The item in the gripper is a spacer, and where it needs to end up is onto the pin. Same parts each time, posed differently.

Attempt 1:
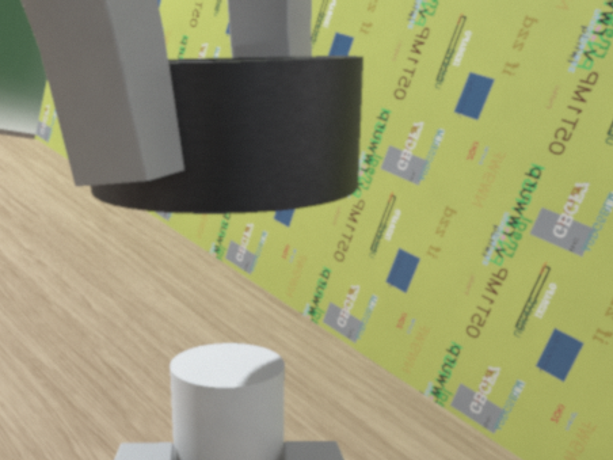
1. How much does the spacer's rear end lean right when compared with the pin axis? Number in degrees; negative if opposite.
0
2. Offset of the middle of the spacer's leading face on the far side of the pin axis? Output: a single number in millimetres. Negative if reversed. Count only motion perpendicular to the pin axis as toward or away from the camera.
0.0
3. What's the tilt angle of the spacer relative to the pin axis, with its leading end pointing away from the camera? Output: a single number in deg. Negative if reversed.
0
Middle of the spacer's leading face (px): (224, 187)
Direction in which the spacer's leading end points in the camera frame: [0.02, 0.94, 0.34]

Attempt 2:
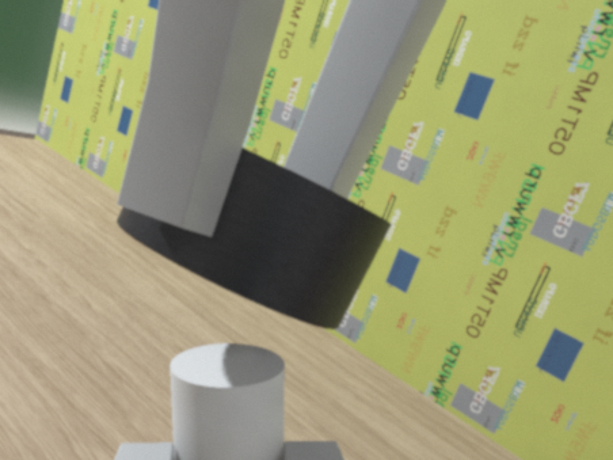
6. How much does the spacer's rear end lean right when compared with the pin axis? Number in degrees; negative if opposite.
+27
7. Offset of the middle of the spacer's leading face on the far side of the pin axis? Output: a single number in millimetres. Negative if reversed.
+5.1
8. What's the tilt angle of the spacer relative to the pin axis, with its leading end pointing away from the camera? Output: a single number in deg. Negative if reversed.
-9
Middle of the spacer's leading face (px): (227, 273)
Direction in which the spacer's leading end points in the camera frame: [-0.43, 0.89, 0.17]

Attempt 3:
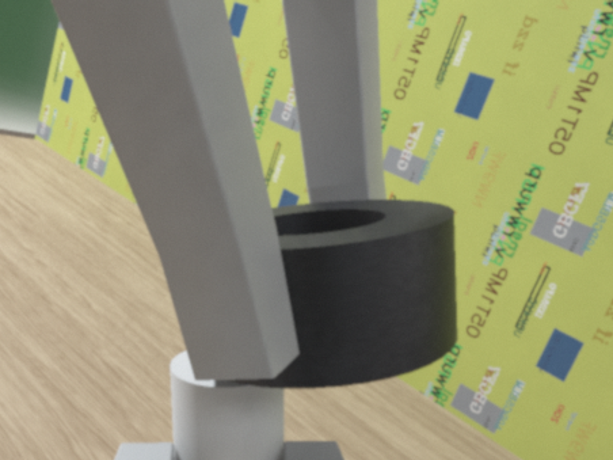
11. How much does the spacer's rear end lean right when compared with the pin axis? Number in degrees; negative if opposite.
-5
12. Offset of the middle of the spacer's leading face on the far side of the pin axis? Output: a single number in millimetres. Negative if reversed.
-6.1
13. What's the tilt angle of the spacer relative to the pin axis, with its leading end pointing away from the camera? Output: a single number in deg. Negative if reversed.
-3
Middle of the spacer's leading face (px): (320, 341)
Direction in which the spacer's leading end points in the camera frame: [0.11, 0.96, 0.27]

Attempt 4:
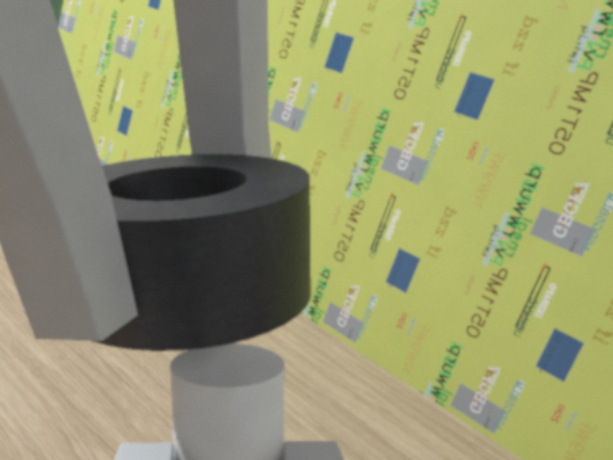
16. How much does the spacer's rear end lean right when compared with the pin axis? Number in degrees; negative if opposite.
-2
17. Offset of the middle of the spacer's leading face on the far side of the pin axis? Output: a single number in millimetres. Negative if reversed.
-0.1
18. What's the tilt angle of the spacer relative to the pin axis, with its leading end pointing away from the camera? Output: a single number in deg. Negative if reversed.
+4
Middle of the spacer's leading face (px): (184, 297)
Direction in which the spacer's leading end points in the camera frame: [0.06, 0.91, 0.40]

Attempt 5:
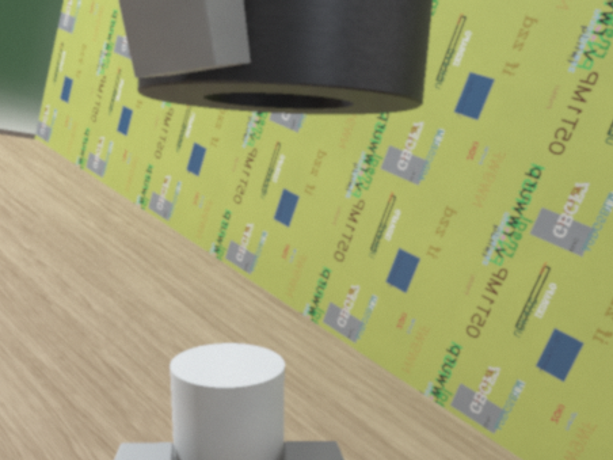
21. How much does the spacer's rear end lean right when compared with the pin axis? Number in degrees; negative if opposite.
+4
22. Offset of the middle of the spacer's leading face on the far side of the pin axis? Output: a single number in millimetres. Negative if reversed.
-2.8
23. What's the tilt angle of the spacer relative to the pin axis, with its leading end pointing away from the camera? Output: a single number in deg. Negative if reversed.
-9
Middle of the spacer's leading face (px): (278, 101)
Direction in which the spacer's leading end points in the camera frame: [-0.05, 0.98, 0.19]
